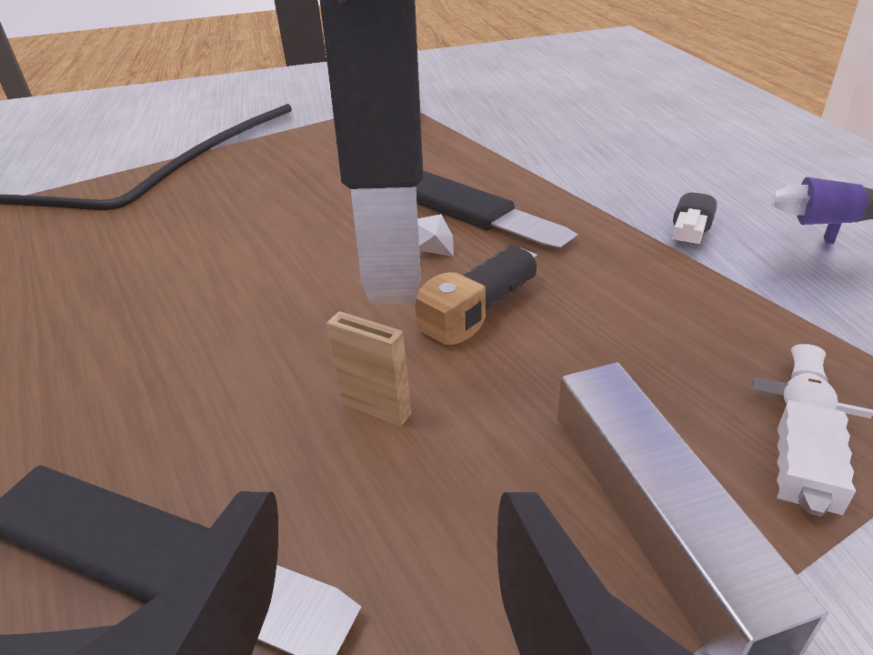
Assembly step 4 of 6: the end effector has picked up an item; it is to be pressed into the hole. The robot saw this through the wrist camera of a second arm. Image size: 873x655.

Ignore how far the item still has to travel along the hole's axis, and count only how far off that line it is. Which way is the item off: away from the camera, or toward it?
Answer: away
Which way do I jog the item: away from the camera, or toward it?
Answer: toward
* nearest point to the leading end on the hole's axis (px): x=362, y=317
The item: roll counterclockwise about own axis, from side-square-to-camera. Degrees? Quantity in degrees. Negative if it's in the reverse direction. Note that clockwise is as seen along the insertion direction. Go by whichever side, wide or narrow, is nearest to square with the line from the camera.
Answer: -6.4
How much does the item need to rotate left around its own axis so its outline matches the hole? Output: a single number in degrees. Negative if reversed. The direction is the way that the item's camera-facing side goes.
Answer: 28.7
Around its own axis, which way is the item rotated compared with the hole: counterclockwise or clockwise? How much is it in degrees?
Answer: counterclockwise, 28.7°
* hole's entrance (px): x=364, y=326
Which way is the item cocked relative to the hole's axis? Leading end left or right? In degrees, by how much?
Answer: left, 1.6°
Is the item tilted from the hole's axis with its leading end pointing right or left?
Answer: left
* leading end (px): x=392, y=303
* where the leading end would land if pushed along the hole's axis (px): x=393, y=311
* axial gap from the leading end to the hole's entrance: 3.2 mm
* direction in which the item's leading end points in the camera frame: [0.04, 0.84, 0.54]
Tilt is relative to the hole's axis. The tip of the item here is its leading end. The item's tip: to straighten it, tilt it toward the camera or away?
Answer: Away, by 5.4°.
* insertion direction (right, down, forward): [0.06, 0.79, 0.61]
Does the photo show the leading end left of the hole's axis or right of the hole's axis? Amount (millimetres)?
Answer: right, 9.7 mm
